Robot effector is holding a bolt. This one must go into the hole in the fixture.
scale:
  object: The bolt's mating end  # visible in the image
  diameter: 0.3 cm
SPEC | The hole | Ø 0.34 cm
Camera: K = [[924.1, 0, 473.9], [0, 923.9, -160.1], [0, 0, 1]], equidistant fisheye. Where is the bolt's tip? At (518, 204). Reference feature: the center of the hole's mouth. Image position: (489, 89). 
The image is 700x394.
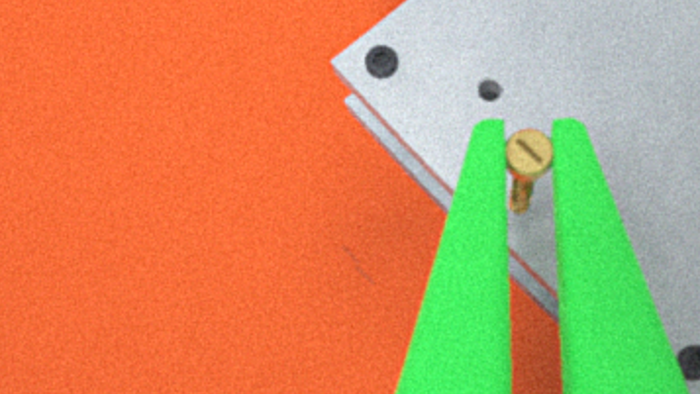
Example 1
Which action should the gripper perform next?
Move the bolt 5.6 mm to the left and 17.2 mm away from the viewer. Then push it straight in.
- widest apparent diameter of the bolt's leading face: 21 px
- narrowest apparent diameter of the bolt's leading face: 20 px
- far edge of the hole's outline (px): (490, 78)
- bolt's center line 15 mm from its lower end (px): (524, 176)
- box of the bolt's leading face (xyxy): [508, 195, 529, 214]
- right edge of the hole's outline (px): (501, 90)
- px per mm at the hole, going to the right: 6.8
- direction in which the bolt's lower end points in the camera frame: [0.00, 0.59, 0.81]
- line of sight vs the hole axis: 21.7 deg
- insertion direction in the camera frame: [0.00, 0.60, 0.80]
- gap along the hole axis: 0.2 mm
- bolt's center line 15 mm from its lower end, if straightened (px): (524, 175)
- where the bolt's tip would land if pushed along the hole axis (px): (518, 205)
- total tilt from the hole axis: 1.0 deg
